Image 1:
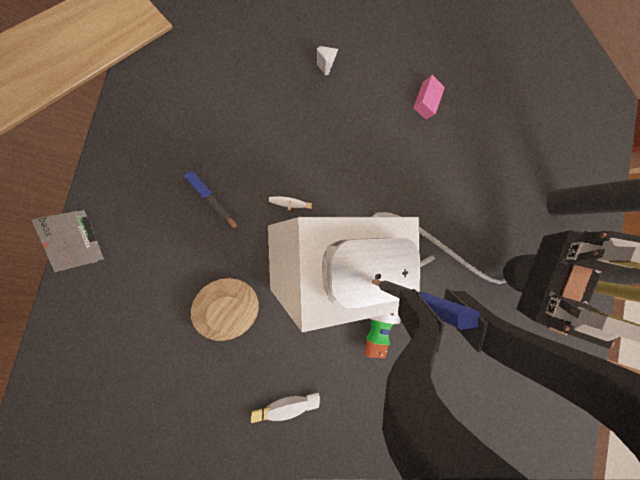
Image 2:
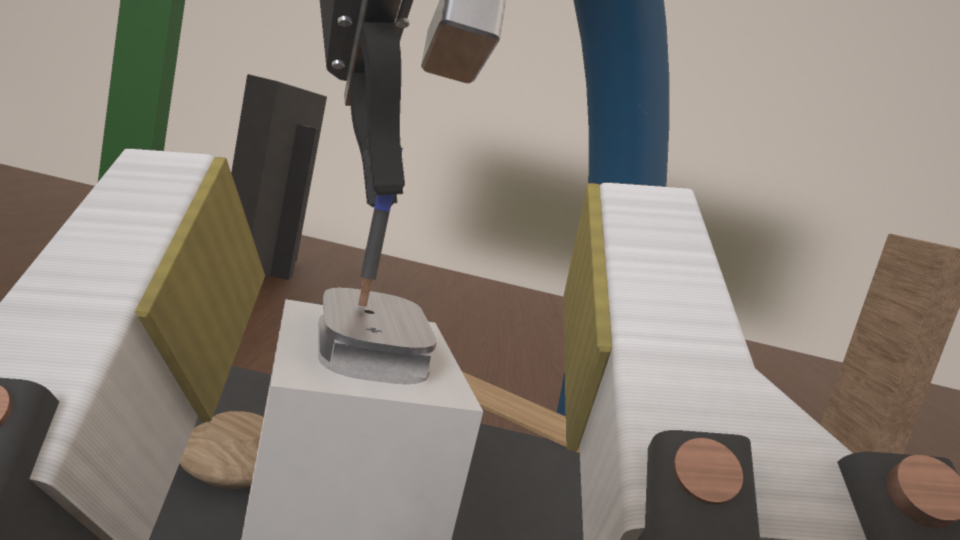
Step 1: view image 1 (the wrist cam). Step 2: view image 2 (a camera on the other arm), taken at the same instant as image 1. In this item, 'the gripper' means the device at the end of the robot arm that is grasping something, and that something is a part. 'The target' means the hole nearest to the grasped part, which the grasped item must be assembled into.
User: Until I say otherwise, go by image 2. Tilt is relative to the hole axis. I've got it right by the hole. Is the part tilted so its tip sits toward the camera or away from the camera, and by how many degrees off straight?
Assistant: Tip toward the camera, 9°
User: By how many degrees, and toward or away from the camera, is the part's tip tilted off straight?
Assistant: 9 degrees, toward the camera.
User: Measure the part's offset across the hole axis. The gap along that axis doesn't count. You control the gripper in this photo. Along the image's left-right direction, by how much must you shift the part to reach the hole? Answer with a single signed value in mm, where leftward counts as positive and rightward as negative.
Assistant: -3 mm
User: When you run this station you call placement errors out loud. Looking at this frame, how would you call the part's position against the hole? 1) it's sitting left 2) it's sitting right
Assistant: 1
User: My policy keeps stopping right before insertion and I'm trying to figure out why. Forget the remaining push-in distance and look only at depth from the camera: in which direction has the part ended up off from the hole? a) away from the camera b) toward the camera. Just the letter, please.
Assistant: a
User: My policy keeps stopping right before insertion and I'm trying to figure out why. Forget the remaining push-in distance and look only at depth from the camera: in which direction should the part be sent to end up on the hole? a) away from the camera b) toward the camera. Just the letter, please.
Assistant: b
